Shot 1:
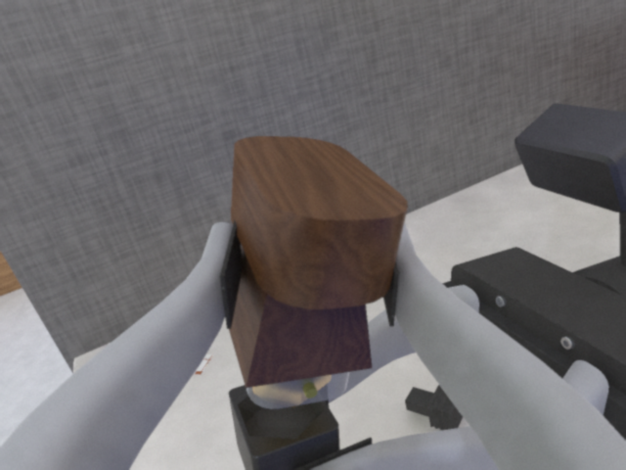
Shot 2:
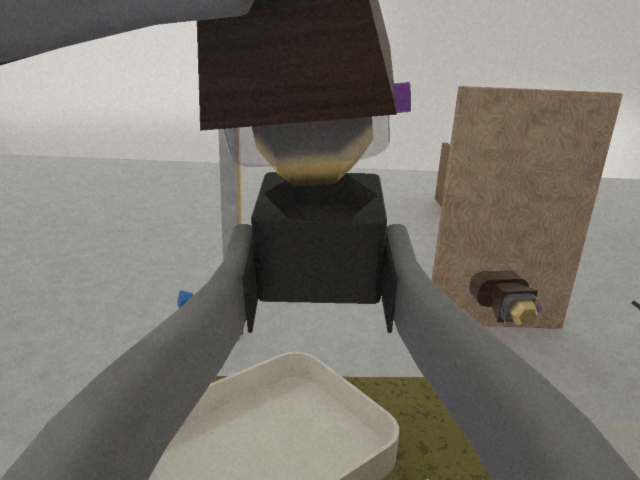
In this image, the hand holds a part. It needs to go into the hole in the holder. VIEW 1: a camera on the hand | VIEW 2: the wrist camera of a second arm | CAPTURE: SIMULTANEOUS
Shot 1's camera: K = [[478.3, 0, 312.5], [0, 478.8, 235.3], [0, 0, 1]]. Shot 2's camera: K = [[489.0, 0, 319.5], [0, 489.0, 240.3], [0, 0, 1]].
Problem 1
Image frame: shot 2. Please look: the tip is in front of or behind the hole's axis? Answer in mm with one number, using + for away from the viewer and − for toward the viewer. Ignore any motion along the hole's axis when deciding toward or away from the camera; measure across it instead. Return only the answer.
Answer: -2
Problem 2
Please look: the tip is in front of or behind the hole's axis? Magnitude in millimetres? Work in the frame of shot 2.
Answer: In front, 2 mm
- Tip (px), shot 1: (285, 384)
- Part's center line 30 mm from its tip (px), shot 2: (298, 38)
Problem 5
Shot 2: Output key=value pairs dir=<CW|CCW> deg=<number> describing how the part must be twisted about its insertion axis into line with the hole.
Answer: dir=CCW deg=3
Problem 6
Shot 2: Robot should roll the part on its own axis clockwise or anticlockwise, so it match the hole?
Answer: anticlockwise
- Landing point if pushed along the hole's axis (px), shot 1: (287, 406)
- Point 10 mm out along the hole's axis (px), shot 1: (277, 382)
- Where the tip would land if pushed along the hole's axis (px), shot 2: (317, 198)
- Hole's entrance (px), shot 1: (280, 406)
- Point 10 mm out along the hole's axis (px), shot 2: (320, 157)
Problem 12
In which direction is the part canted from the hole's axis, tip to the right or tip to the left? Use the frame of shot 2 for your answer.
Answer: Right
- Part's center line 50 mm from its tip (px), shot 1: (302, 245)
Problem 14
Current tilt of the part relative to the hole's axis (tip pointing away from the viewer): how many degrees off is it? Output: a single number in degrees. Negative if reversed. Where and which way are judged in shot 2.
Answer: 8
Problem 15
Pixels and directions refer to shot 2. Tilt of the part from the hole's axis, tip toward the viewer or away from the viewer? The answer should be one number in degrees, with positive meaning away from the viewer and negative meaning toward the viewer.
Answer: 8
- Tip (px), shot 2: (317, 165)
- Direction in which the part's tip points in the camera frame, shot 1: [-0.12, 0.89, 0.44]
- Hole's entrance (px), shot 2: (320, 194)
